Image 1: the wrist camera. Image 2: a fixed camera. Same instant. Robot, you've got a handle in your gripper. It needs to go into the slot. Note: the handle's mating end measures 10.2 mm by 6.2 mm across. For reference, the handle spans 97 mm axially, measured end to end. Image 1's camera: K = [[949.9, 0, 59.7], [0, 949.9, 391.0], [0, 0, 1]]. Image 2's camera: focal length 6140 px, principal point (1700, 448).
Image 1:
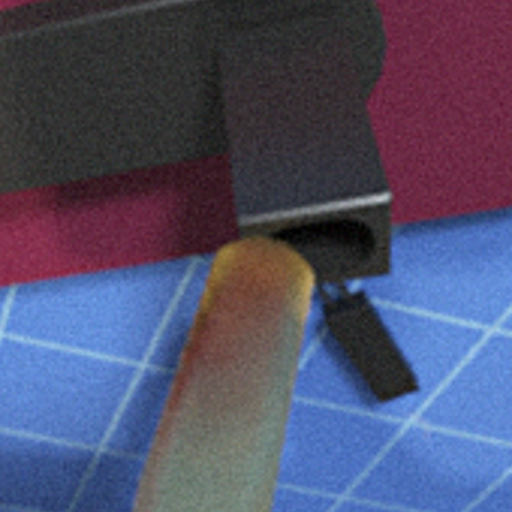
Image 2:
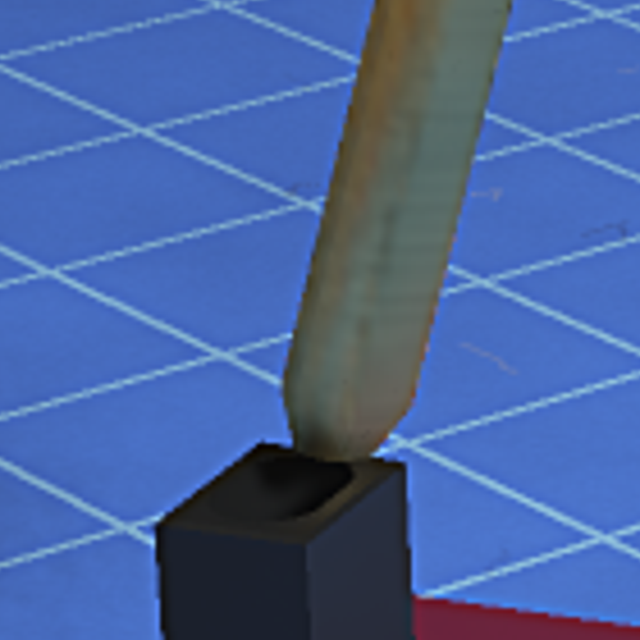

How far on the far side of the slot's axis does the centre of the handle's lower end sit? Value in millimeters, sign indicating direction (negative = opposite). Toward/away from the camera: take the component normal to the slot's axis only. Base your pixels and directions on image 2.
3.8

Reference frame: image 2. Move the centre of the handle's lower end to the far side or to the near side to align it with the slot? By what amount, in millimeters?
3.8 mm to the near side

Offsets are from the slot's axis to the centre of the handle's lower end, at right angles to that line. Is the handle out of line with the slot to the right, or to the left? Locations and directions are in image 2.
right

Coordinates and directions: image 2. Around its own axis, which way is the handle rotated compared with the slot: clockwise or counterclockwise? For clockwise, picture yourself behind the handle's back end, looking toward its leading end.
clockwise

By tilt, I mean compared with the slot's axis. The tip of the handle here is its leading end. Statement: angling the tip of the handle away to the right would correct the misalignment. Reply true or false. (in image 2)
true

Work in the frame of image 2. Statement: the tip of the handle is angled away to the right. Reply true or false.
false

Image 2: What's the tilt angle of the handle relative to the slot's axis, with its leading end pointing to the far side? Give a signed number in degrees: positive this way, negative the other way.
-5

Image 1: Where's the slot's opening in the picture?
(316, 250)

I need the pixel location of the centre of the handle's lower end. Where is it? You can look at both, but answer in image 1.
(267, 254)

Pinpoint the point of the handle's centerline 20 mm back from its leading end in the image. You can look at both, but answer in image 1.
(236, 372)

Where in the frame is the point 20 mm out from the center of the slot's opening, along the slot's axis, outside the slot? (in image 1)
(344, 397)

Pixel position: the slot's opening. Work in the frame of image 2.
(281, 488)

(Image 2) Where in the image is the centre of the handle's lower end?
(333, 450)

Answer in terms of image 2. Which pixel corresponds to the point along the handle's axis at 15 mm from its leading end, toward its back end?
(384, 243)

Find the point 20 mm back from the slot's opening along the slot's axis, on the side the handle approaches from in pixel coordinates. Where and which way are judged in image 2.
(264, 209)

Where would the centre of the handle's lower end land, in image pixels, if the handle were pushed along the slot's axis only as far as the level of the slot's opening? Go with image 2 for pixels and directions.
(333, 464)

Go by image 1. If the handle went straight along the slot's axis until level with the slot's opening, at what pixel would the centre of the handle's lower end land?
(266, 248)
